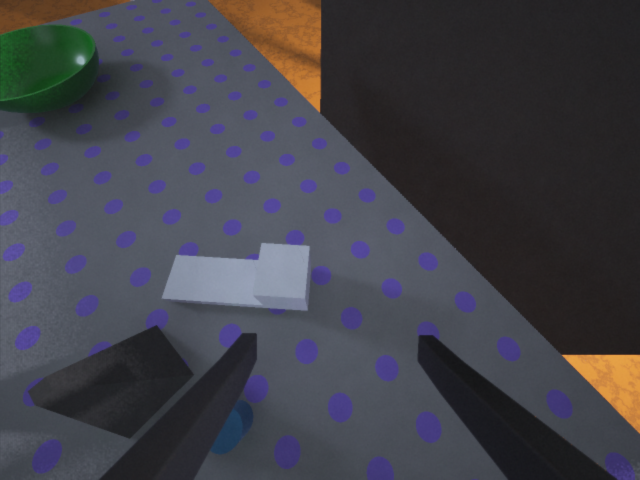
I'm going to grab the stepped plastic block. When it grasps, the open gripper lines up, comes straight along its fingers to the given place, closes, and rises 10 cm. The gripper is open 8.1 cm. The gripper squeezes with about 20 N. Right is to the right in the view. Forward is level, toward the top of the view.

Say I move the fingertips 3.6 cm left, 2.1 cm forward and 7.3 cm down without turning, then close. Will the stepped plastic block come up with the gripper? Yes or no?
No
